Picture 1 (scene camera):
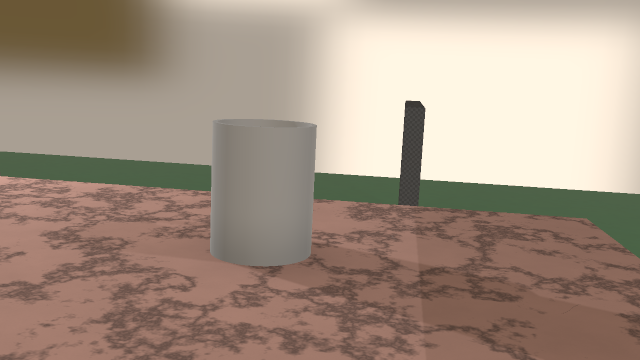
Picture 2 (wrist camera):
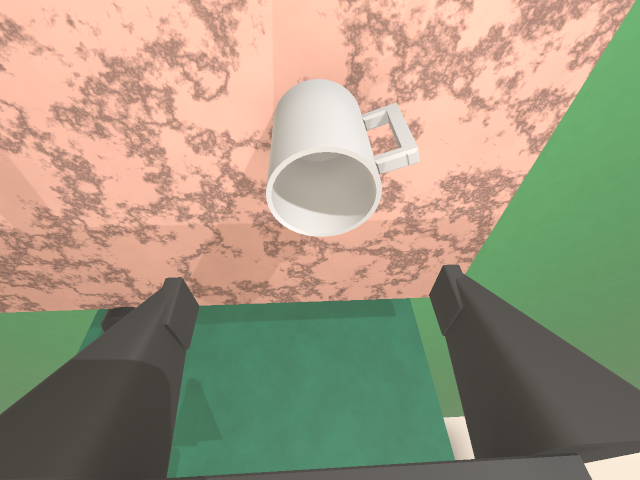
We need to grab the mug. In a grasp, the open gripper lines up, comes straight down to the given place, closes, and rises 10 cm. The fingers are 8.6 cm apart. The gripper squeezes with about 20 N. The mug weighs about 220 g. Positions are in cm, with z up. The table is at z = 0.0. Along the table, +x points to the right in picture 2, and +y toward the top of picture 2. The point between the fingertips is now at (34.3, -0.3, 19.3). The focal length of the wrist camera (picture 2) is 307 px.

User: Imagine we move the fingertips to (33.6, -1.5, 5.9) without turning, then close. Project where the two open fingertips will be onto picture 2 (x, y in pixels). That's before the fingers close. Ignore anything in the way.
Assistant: (232, 130) and (360, 126)

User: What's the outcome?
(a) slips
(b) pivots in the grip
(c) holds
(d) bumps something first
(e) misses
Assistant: d

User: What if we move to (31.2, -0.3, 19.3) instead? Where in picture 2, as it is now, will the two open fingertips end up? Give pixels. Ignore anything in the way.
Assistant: (100, 295) and (347, 284)

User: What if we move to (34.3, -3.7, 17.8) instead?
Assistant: (221, 304) and (405, 295)

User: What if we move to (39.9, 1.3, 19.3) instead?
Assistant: (354, 256) and (618, 244)

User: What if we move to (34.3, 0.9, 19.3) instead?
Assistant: (179, 270) and (445, 258)

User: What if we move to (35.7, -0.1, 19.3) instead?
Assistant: (229, 287) and (473, 275)

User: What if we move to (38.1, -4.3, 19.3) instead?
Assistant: (303, 336) and (490, 327)

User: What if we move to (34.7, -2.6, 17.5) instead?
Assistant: (225, 285) and (416, 276)

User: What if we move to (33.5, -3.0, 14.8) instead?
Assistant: (212, 244) and (379, 237)
